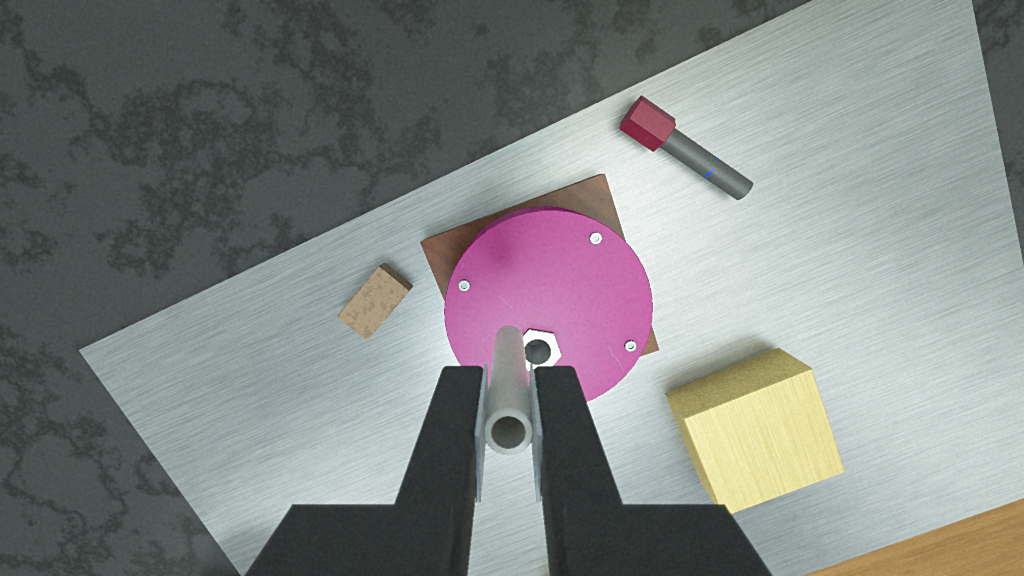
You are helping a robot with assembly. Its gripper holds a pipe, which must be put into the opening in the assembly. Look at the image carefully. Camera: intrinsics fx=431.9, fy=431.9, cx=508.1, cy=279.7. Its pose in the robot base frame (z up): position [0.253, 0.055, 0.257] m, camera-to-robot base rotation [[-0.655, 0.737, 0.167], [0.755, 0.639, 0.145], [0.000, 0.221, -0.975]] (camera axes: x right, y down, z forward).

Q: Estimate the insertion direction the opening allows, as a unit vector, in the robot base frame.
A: [0.00, 0.00, -1.00]
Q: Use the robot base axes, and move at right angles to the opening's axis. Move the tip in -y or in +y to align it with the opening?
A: +y
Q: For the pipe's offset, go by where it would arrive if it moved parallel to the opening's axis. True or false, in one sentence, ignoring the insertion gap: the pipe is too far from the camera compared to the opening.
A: False, it is not too far from the camera.
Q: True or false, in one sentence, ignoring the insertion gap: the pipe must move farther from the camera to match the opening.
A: True, it must move farther from the camera.
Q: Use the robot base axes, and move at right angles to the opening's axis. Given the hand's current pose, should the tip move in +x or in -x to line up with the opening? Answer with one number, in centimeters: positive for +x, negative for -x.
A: 0.86
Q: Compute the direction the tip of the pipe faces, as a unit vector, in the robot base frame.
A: [0.06, 0.06, -1.00]
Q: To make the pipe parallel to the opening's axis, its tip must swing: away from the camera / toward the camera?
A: Toward
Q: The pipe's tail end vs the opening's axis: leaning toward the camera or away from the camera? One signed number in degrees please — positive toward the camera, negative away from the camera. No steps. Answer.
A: 5
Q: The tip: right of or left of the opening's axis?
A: Left
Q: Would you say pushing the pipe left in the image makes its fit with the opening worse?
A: Yes
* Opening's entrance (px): (537, 352)
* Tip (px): (509, 339)
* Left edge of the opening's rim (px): (523, 353)
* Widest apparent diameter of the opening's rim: 28 px
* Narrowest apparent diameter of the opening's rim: 26 px
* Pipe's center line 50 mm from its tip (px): (508, 389)
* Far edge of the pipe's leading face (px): (510, 352)
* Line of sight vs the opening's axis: 23 degrees
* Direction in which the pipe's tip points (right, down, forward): [0.00, -0.14, 0.99]
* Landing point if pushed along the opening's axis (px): (509, 306)
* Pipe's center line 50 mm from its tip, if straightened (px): (509, 402)
